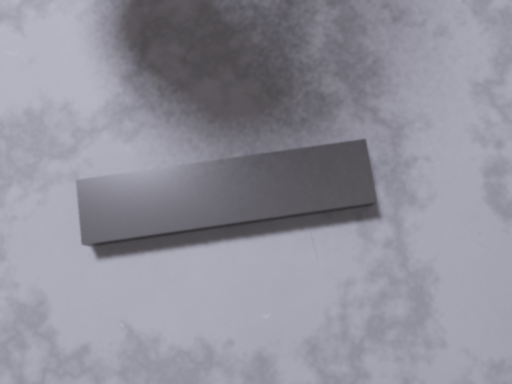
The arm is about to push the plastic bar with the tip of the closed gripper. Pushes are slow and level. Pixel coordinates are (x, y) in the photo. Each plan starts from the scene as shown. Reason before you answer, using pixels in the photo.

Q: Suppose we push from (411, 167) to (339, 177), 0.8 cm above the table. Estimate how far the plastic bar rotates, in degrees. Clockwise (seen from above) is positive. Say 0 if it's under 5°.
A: Center of mass: (226, 193)
The line of the push goes through the center of mass.
That leaves almost no lever to turn it.
Answer: 0

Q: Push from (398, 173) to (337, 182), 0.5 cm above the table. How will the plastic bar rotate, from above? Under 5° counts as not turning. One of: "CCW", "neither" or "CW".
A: Center of mass: (226, 193)
Looking along the push, its line passes 0.2 cm left of the center of mass.
That leaves almost no lever to turn it.
Answer: neither

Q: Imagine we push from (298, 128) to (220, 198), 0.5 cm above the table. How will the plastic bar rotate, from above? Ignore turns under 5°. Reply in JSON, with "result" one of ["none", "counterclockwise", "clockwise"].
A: Center of mass: (226, 193)
Looking along the push, its line passes 0.1 cm right of the center of mass.
The fingertip meets that side 56° from head-on, so it slides along it, and the force ends up left of the center of mass.
That turns it clockwise.
Answer: {"result": "clockwise"}

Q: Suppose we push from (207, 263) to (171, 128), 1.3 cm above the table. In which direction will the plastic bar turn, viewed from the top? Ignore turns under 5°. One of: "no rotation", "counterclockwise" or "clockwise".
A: Center of mass: (226, 193)
Looking along the push, its line passes 2.2 cm left of the center of mass.
Pushing on the left turns it clockwise.
Answer: clockwise

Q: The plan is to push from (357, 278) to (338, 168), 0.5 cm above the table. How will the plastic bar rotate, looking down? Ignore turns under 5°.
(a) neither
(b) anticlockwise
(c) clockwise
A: Center of mass: (226, 193)
Looking along the push, its line passes 7.1 cm right of the center of mass.
Pushing on the right turns it counterclockwise.
Answer: b
